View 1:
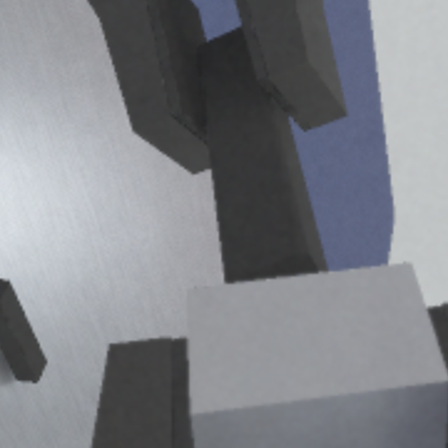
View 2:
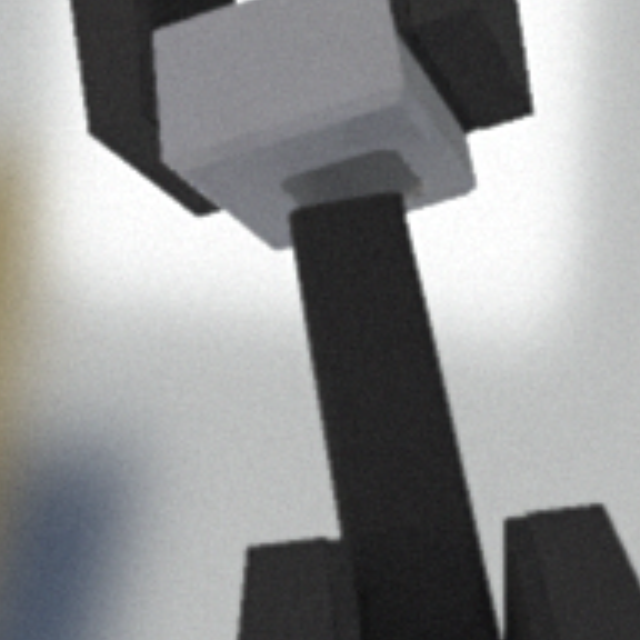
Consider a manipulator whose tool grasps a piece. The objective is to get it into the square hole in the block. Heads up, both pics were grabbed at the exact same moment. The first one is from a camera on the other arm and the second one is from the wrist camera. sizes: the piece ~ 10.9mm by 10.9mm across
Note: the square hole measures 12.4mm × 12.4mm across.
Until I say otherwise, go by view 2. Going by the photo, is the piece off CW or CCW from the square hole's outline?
It's off 21° CW.
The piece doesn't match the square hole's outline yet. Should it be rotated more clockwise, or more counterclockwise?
It should be rotated more counterclockwise.
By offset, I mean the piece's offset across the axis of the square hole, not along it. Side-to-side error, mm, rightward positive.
-1 mm
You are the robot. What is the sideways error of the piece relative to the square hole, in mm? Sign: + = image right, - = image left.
-1 mm
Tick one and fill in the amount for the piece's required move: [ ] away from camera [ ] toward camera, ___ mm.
Away from camera, 4 mm
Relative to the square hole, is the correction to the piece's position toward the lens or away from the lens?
Away from the lens
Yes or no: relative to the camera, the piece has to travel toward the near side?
No
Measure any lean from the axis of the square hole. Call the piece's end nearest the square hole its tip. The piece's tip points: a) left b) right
a
